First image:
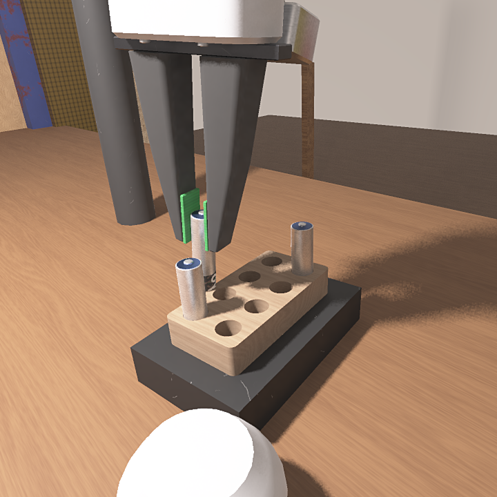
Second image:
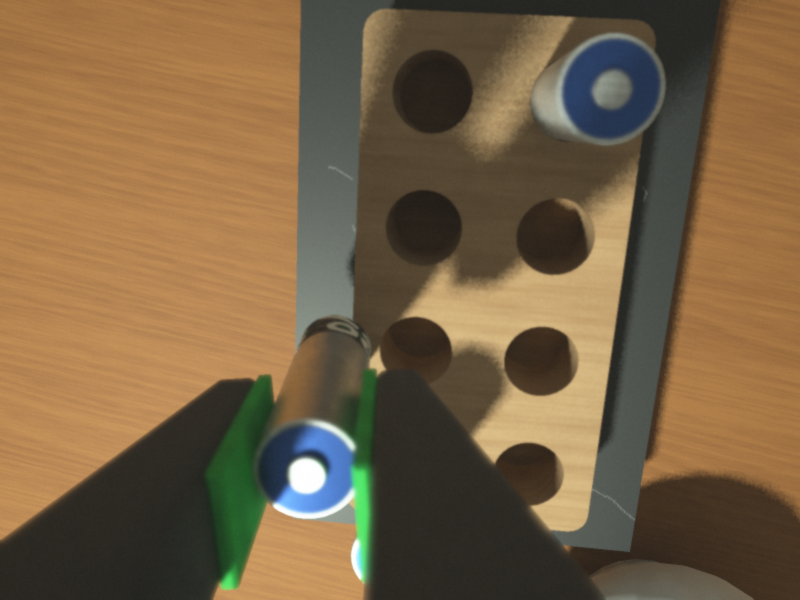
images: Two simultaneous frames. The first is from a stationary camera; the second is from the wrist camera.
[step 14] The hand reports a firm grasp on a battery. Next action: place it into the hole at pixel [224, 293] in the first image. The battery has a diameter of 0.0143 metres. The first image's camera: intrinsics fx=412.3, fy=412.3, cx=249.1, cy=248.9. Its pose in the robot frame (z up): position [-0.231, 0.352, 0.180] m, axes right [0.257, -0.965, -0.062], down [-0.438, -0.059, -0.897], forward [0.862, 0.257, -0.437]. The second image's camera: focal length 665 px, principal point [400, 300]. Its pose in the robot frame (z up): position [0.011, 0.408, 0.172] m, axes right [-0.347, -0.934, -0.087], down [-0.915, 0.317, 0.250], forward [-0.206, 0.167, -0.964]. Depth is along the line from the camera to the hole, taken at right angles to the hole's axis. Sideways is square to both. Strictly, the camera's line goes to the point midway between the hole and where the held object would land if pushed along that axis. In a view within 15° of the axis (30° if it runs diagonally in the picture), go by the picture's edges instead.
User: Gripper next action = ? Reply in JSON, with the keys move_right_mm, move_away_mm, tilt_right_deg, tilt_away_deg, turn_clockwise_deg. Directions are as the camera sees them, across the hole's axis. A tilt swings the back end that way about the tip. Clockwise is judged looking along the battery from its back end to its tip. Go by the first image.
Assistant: {"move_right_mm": 11.5, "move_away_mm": -11.5, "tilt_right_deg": -5, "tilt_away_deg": 4, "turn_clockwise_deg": 0}

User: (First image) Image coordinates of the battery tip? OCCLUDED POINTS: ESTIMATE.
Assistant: [204, 285]

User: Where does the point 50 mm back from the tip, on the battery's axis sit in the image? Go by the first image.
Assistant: [202, 214]

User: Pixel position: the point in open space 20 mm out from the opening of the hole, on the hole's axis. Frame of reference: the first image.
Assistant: [221, 265]

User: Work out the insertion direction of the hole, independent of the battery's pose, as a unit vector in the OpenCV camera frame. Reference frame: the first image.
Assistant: [0.06, 0.90, 0.44]

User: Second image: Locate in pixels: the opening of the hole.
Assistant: [415, 351]

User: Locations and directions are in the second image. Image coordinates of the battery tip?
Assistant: [335, 348]

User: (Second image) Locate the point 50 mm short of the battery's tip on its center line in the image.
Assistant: [307, 471]

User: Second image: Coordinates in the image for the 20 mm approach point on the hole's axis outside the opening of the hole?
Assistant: [408, 389]

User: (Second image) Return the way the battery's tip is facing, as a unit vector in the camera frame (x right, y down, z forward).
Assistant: [-0.02, -0.25, 0.97]

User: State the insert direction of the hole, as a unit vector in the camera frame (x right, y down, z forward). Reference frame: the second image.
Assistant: [0.09, -0.25, 0.96]

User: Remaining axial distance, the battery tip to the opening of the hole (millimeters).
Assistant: 0.8 mm

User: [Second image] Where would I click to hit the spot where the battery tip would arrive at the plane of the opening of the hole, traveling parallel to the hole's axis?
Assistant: [336, 347]

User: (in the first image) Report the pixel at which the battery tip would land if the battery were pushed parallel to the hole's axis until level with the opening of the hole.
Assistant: [205, 286]

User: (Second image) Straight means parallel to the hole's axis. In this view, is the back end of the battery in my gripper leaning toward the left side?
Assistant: No

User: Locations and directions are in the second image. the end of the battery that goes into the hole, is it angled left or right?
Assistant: left
